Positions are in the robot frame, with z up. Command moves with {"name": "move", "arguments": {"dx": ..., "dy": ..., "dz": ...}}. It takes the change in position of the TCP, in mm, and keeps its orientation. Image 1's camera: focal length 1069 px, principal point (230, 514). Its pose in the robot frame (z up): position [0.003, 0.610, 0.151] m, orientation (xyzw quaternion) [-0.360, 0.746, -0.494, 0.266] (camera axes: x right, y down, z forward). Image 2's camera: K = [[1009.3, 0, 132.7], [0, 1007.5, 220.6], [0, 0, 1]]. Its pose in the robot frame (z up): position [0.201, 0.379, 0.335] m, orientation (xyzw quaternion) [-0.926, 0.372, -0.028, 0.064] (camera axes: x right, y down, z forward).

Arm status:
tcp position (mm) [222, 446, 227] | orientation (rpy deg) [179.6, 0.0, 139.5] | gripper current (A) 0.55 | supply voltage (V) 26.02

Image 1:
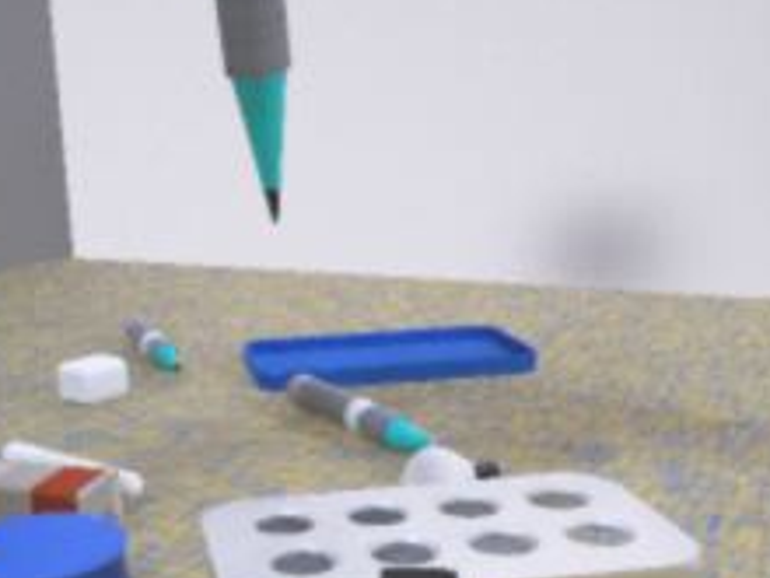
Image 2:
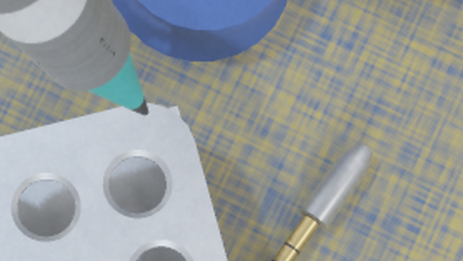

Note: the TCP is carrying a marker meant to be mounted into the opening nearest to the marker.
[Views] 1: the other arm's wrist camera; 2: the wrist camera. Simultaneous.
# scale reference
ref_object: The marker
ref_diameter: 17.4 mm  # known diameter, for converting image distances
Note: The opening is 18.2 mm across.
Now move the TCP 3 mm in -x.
{"name": "move", "arguments": {"dx": -3, "dy": 0, "dz": 0}}
